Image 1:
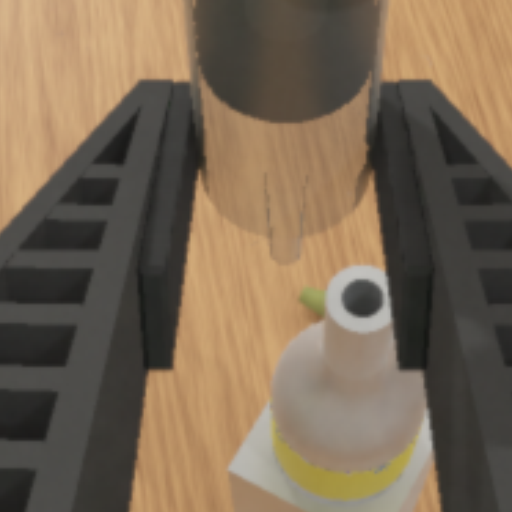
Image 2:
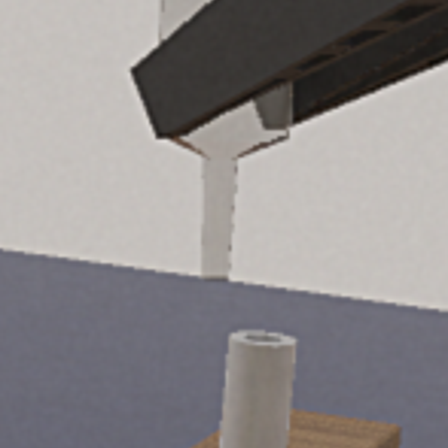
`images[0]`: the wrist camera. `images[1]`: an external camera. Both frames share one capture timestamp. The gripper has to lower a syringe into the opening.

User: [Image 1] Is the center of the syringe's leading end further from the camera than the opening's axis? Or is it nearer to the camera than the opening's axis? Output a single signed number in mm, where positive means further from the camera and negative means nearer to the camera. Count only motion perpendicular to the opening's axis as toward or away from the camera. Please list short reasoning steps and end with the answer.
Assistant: Image 1: tip at (285, 251), opening at (362, 298)
Image 2: tip at (214, 278), opening at (263, 338)
Let g be the gap along the axis, d the offset away from image 1's camera, and s the offset to the right in image 1
s ≈ -9.7 mm
In image 1 it looks 4.2 mm out along the axis: 0.4 g + 0.91 d + 0.07 s = 4.2
In image 2 it looks 7.3 mm out along the axis: 0.98 g + 0.12 d + 0.15 s = 7.3
Solving: g = 8.7 mm, d = 1.5 mm
Final answer: 1.5
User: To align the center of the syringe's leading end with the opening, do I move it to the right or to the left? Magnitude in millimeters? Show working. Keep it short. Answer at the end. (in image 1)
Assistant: Tip at (285, 251), opening at (362, 298)
Gap along the axis ≈ 8.8 mm
Pushed straight in, it lands at (285, 282)
Its miss has a component of 78.4 px to the left
Scale that way ≈ 8.12 px/mm
Offset = 78.4 / 8.12 = 9.7 mm
Final answer: right, 9.7 mm
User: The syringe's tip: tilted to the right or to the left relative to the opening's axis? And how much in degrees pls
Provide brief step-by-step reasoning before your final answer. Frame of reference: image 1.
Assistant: Tip at (285, 251)
30 mm back along its center line: (285, 104)
If it were straight, that would be at (285, 117)
The difference has a component of 0.9 px to the left
At about 10.33 px/mm, that's 0.9 / 10.33 = 0.1 mm
Its back end leans asin(0.1 / 30) = 0° that way
Final answer: 0°
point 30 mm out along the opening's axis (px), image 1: (378, 181)
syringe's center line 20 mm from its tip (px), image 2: (222, 128)
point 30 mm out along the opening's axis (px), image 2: (283, 119)
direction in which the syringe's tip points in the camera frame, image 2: [-0.05, 1.00, 0.01]
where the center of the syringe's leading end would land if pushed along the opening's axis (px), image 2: (208, 343)
